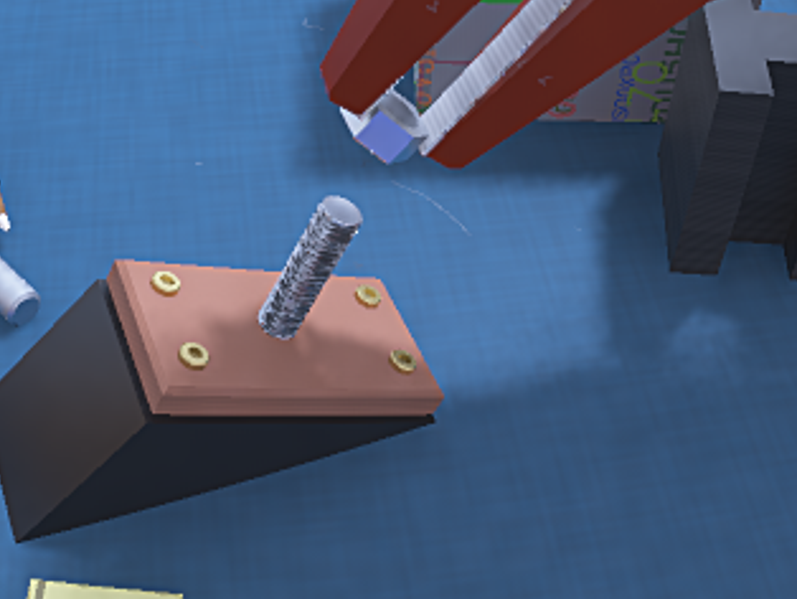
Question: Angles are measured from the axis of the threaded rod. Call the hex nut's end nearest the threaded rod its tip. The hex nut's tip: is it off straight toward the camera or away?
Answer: Toward, by 7°.

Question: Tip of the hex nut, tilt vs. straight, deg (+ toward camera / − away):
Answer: 7°

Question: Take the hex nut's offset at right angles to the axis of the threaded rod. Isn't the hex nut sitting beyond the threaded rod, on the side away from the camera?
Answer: Yes

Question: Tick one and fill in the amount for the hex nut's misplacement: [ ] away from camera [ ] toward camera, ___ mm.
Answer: Away from camera, 4.5 mm

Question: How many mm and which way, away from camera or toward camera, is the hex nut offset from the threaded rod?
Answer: 4.5 mm away from the camera.

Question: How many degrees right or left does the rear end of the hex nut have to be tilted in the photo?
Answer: 13° left.

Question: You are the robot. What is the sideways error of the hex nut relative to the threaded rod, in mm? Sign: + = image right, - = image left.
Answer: -1.4 mm
